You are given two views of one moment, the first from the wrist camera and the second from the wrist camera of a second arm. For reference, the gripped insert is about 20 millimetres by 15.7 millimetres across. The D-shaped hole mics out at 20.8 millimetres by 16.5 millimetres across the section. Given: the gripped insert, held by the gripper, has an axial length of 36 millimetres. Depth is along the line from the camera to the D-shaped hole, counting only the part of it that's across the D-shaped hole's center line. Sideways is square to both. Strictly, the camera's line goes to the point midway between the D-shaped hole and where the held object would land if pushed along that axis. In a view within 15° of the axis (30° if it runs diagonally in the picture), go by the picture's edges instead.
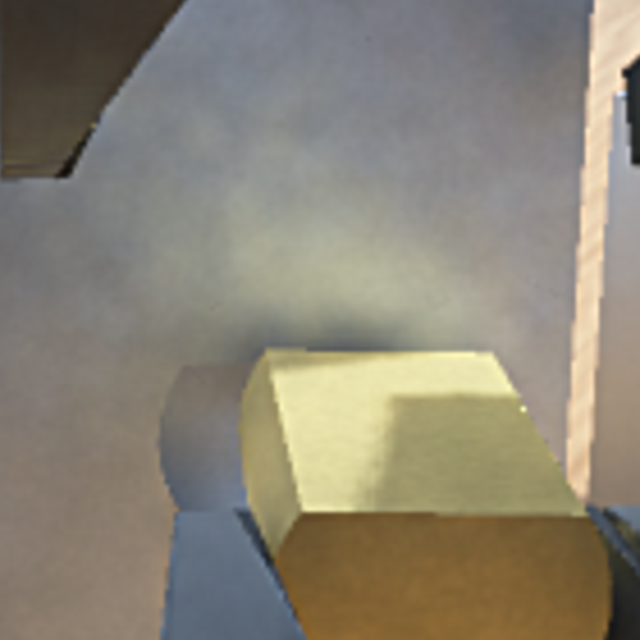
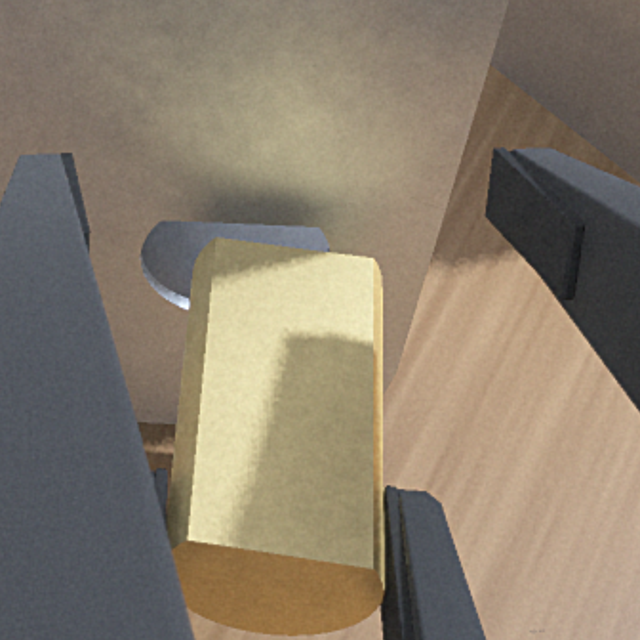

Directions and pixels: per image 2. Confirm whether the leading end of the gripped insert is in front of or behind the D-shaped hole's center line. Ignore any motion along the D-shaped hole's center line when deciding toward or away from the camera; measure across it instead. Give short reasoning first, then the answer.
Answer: Image 2: leading end at (286, 281), D-shaped hole at (234, 259)
Image 1: leading end at (374, 426), D-shaped hole at (294, 437)
Let g be the gap along the axis, d the offset away from image 2's camera, and s the offset to the right in image 2
s ≈ 5.4 mm
In image 2 it looks 2.5 mm out along the axis: 0.77 g + 0.64 d - 0.01 s = 2.5
In image 1 it looks 2.0 mm out along the axis: 0.34 g + 0.89 d + 0.32 s = 2.0
Solving: g = 4.5 mm, d = -1.4 mm
Answer: In front

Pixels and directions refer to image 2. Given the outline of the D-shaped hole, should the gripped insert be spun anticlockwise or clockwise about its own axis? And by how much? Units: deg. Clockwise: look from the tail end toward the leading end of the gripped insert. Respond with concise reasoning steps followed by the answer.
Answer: Across its leading end, its midline runs from (193, 268) to (379, 294)
Matched to the D-shaped hole, that would run from (193, 270) to (380, 292)
So it's rolled about 2° clockwise
Answer: Anticlockwise, 2 degrees

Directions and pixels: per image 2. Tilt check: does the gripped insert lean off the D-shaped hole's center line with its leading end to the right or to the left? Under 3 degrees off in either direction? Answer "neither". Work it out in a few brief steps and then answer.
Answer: Leading end at (286, 281)
30 mm back along its center line: (273, 530)
If it were straight, that would be at (301, 533)
The difference has a component of 28.3 px to the left
At about 10.85 px/mm, that's 28.3 / 10.85 = 2.6 mm
Its tail end leans asin(2.6 / 30) = 5° that way, so its leading end points to the right
Answer: Right
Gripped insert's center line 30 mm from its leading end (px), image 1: (425, 571)
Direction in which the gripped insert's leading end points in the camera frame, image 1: [0.05, -0.35, 0.94]
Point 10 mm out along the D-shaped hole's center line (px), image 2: (236, 333)
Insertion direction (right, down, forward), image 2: [0.08, -0.74, 0.67]
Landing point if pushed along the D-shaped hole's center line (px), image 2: (284, 250)
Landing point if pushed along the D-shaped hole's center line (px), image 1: (363, 410)
